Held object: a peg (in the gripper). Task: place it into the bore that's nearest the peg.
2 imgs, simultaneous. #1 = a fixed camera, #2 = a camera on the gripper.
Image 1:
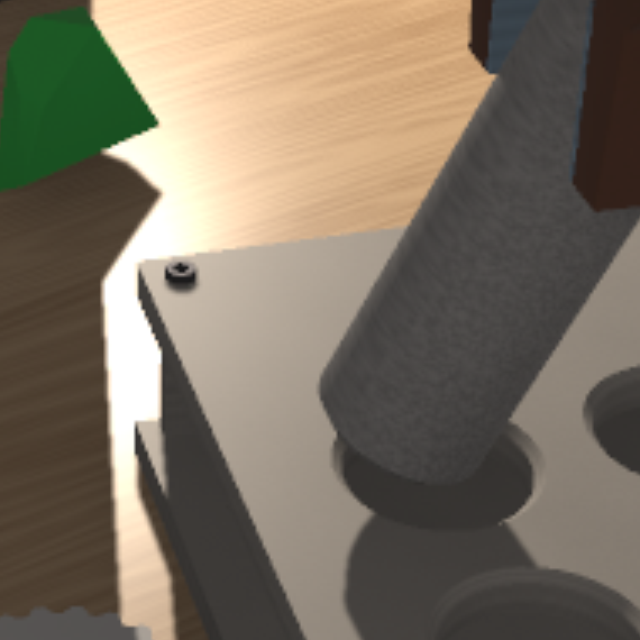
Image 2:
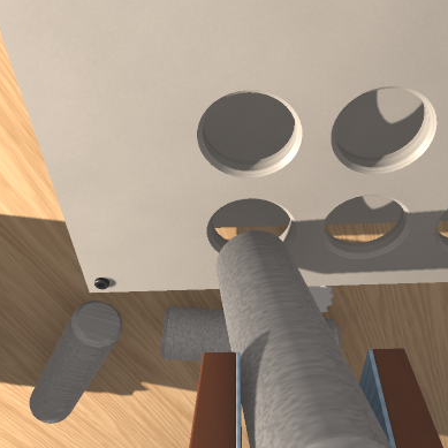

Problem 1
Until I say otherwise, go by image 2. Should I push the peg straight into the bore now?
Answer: No. Swing the peg's rear end 8.3 deg left and 20.8 deg to the far side, pivoting on its leading end. Shift the peg 6.6 mm to the near side. Then guide it straight in.
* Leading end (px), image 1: x=393, y=429
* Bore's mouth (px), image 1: x=438, y=462
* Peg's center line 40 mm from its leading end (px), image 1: x=538, y=194
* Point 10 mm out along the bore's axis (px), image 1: x=443, y=400
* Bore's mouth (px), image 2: x=251, y=232
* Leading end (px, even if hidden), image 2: x=252, y=262
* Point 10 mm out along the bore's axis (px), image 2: x=252, y=256
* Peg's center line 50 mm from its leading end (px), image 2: x=290, y=369
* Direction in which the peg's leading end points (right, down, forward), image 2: [-0.15, -0.29, 0.94]
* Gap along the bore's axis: 6.6 mm
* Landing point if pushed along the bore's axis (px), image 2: x=252, y=246
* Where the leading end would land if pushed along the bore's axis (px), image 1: x=390, y=469
